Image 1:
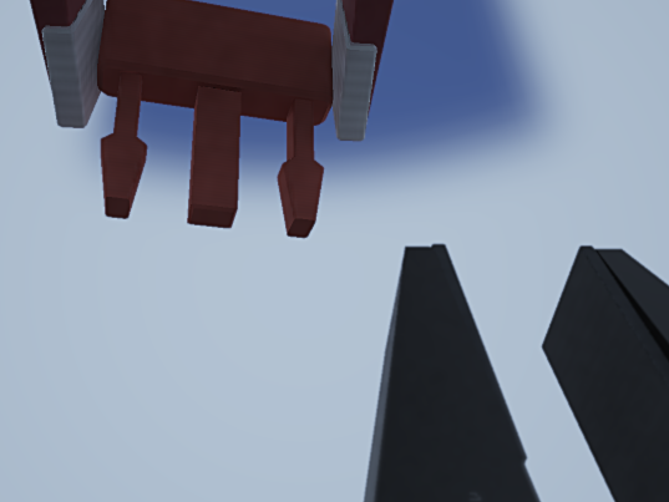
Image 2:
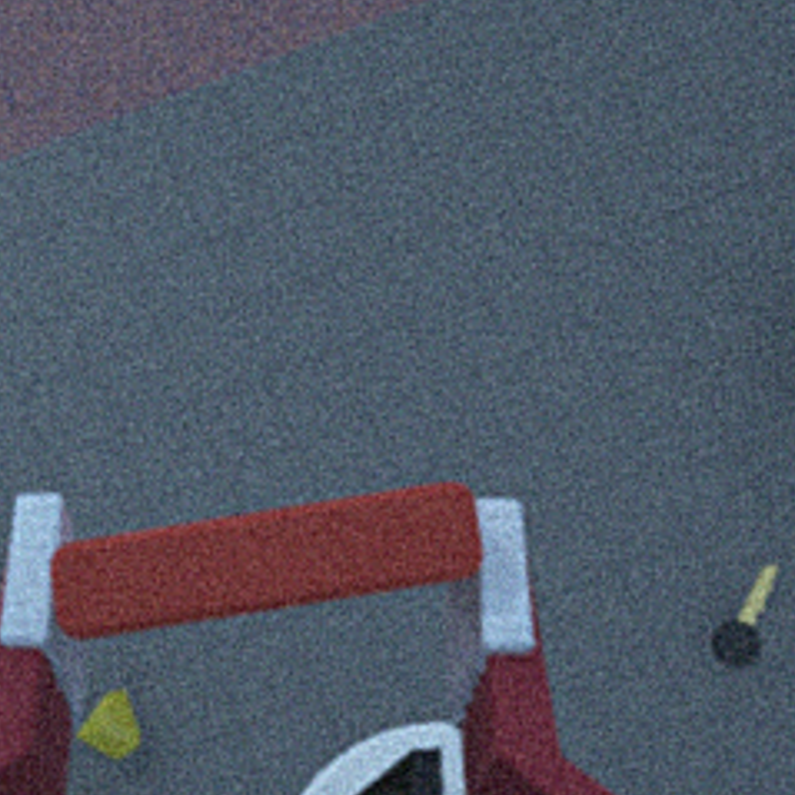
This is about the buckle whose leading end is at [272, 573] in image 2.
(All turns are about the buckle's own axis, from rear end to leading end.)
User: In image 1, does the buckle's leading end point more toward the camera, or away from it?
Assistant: Toward
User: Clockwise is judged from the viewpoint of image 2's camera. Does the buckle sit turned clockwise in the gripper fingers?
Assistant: No
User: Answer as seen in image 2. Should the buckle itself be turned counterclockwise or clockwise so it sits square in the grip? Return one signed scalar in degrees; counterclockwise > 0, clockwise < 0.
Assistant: -10
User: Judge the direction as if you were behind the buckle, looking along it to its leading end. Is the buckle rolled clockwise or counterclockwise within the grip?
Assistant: Counterclockwise
